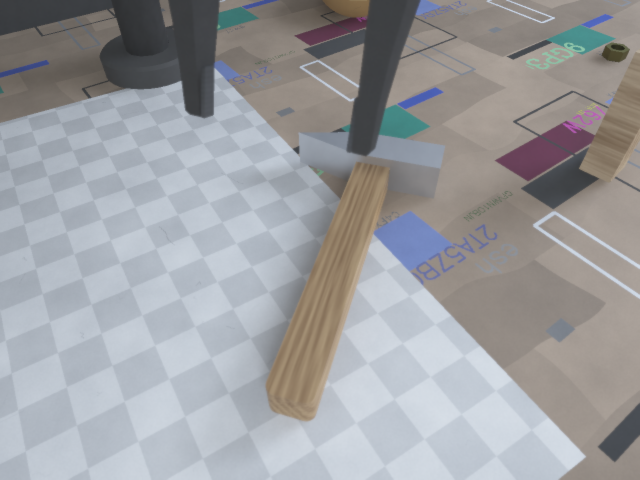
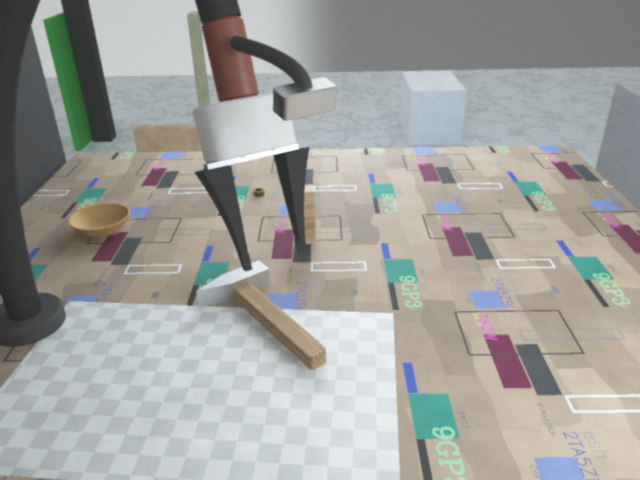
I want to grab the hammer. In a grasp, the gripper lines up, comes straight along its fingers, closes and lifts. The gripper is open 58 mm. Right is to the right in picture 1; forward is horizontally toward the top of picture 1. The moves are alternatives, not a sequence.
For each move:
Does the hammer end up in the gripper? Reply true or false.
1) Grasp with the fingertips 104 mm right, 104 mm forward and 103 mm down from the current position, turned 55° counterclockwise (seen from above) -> false
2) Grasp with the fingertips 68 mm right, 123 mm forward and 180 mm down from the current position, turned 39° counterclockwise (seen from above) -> false
